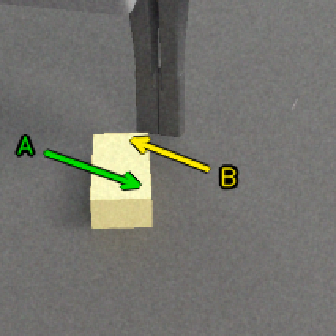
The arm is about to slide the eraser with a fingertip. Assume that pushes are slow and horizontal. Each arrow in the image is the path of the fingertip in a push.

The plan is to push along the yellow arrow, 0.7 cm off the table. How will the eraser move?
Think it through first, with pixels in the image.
The push goes from (207, 169) to (133, 140).
In the image, it goes mostly left.
The center of mass is at (121, 177).
The push's line passes above the center of mass.
Pushing left, above the center of mass, turns it counterclockwise.
Answer: It slides, and turns counterclockwise by about 20° (seen from above).
